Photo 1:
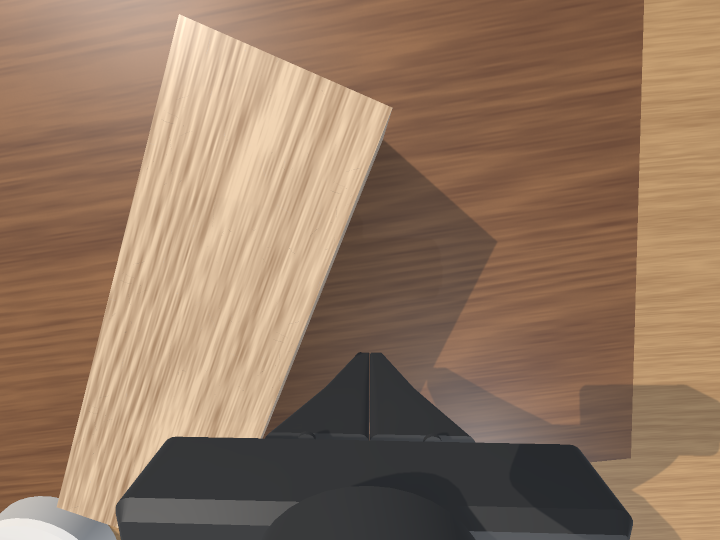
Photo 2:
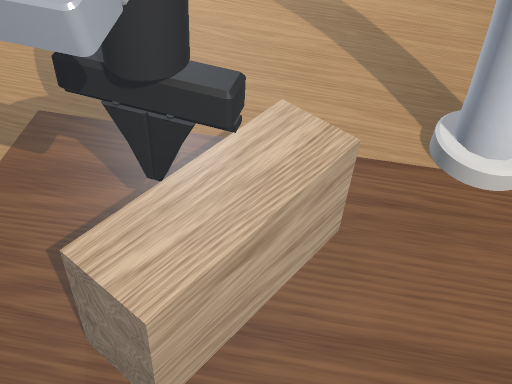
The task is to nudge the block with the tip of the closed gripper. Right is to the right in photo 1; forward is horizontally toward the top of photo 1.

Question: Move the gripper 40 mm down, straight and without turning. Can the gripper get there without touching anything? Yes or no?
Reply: No

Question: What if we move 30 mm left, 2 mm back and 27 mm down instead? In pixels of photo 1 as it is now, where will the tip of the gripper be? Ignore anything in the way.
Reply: (311, 341)

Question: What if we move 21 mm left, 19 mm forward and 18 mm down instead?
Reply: (324, 310)

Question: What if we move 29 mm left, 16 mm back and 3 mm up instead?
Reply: (303, 399)

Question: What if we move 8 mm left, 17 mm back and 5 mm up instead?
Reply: (351, 406)

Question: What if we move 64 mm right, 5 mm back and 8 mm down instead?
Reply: (509, 367)
